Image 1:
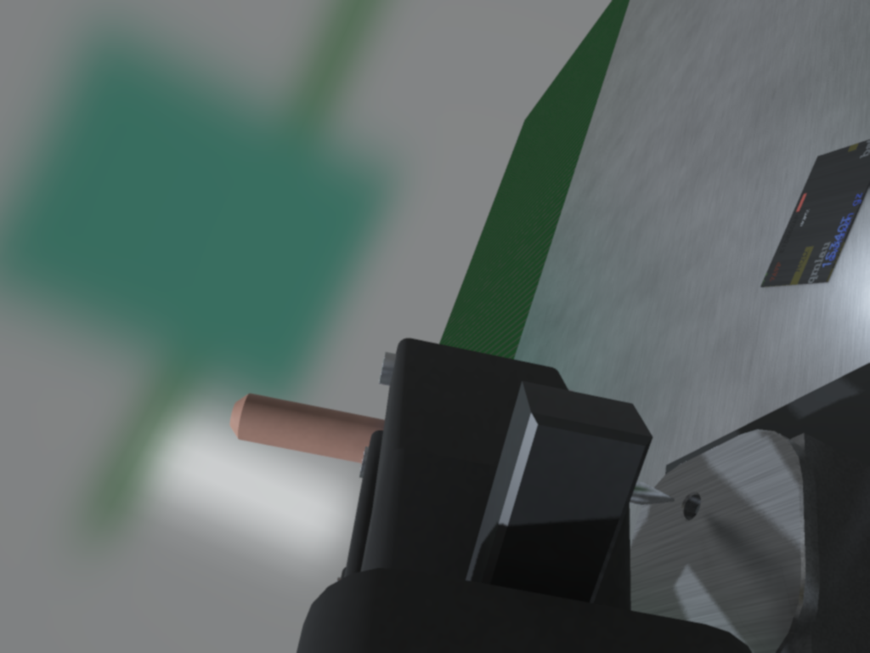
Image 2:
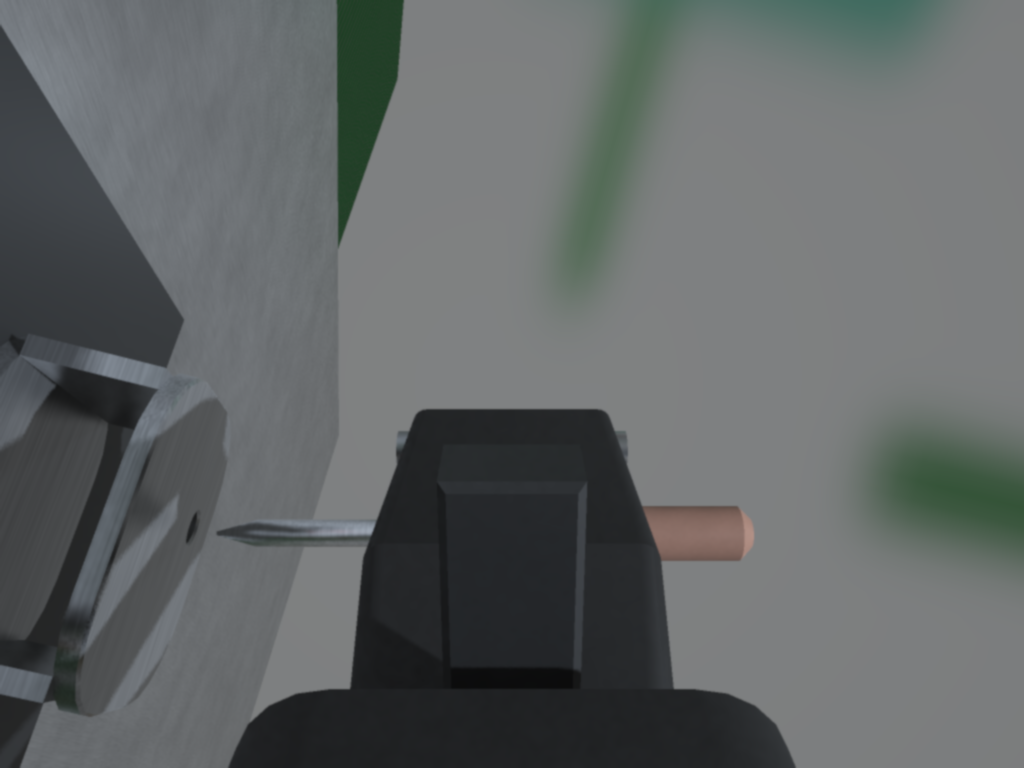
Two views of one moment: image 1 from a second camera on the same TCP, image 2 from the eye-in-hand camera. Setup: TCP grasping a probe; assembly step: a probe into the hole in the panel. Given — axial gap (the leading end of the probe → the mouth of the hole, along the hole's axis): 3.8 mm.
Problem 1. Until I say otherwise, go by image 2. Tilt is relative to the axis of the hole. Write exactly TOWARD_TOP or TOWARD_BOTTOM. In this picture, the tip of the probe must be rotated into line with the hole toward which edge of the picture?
TOWARD_TOP
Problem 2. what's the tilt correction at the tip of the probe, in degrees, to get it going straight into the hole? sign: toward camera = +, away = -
+8°
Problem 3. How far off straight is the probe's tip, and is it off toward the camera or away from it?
8°, away from the camera
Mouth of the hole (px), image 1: (690, 506)
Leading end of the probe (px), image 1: (673, 500)
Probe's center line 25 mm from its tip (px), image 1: (548, 475)
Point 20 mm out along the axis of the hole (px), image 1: (602, 464)
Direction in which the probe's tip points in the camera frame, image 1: [0.98, 0.20, 0.07]
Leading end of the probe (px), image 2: (217, 533)
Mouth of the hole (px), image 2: (193, 528)
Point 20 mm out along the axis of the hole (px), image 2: (317, 557)
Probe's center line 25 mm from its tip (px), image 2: (374, 533)
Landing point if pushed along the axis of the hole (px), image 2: (192, 527)
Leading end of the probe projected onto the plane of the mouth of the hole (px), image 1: (690, 507)
